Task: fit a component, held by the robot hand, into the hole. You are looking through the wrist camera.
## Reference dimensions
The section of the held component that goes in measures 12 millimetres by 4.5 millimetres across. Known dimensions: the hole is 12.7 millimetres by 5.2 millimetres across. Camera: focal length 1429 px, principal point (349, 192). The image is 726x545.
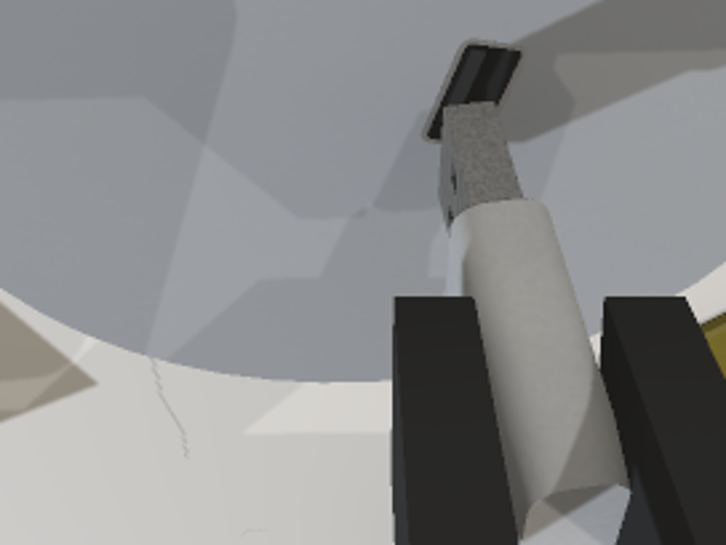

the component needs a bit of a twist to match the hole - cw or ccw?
cw
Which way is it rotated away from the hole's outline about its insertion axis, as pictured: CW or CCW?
CCW
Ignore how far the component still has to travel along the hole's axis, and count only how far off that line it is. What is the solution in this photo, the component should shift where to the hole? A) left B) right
B
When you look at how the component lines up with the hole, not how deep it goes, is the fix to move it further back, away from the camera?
No
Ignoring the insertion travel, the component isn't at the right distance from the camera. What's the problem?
It's too far from the camera.
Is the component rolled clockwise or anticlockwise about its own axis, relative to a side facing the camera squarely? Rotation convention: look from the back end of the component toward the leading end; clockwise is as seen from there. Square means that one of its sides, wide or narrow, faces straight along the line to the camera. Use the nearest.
Clockwise
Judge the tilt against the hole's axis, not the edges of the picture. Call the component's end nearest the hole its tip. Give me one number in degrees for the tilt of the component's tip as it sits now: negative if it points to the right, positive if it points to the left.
+6°
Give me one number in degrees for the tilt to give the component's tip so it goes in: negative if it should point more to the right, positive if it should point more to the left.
-6°
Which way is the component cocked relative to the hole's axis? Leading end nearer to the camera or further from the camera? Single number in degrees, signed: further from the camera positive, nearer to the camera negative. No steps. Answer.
1
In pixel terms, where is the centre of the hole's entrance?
(473, 95)
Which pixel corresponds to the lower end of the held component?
(464, 148)
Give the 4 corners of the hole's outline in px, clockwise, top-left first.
(467, 42), (524, 50), (478, 145), (425, 137)
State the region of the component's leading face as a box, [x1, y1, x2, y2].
[437, 98, 494, 194]
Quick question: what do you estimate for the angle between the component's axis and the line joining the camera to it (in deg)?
49°
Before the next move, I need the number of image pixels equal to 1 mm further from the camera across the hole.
7.5
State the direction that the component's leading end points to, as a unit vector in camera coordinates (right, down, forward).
[-0.15, -0.75, 0.64]
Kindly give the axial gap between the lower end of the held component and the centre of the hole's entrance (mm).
3 mm
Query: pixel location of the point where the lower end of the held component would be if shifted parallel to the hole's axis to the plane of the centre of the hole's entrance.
(461, 121)
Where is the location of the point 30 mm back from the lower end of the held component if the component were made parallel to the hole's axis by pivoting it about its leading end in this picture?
(501, 446)
